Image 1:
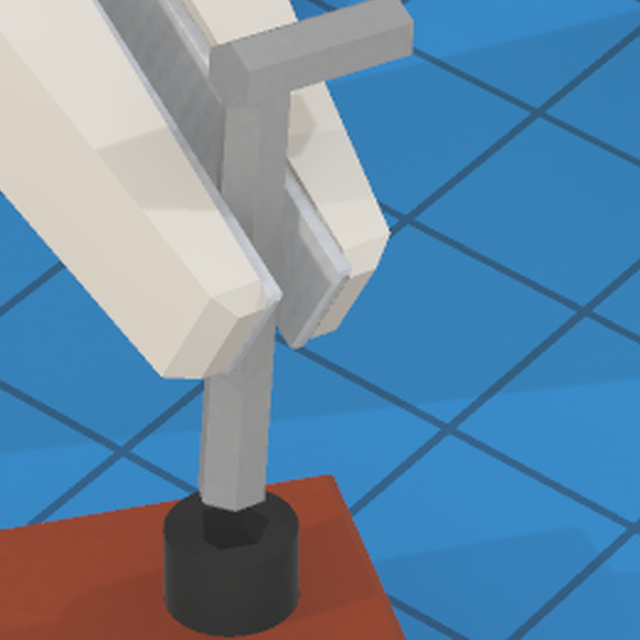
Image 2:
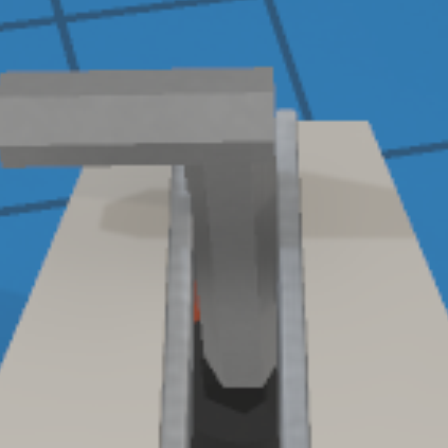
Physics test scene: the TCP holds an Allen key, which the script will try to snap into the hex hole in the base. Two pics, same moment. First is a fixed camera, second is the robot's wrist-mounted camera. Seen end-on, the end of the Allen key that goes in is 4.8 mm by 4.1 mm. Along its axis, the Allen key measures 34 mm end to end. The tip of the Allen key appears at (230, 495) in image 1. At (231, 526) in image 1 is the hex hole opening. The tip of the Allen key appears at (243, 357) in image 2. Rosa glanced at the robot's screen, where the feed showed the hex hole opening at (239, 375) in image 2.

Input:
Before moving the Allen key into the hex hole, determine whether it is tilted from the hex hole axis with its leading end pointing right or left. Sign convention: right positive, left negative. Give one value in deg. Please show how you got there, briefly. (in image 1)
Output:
Leading end at (230, 495)
30 mm back along its center line: (256, 96)
If it were straight, that would be at (226, 118)
The difference has a component of 30.5 px right
At about 15.53 px/mm, that's 30.5 / 15.53 = 2.0 mm
Its tail end leans asin(2.0 / 30) = 4° that way, so its leading end points left
Final answer: -4
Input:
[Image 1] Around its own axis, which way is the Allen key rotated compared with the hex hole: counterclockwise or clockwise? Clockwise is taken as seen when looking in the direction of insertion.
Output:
Counterclockwise
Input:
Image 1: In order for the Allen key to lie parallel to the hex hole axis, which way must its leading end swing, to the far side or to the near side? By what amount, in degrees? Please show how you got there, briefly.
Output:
If it were straight, the Allen key would be seen about 53° from end-on
It's seen about 59° from end-on
Its tail end leans 59 - 53 = 6° to the far side, so its leading end points to the near side
Final answer: Far side, 6°
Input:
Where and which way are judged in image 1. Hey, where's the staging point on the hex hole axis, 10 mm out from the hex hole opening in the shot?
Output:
(229, 404)
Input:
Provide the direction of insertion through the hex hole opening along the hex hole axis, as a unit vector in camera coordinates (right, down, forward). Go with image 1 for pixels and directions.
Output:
[-0.04, 0.88, 0.48]
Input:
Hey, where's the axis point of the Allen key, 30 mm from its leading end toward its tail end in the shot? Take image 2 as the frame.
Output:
(227, 135)
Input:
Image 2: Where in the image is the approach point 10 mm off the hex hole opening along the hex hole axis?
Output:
(253, 306)
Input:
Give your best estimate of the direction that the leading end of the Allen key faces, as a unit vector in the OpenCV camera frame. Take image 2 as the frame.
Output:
[0.03, 0.44, 0.90]
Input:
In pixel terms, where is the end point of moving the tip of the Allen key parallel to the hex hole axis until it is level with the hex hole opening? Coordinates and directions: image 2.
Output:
(239, 374)
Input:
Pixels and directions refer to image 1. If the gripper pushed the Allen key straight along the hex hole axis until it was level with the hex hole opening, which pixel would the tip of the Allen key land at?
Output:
(231, 526)
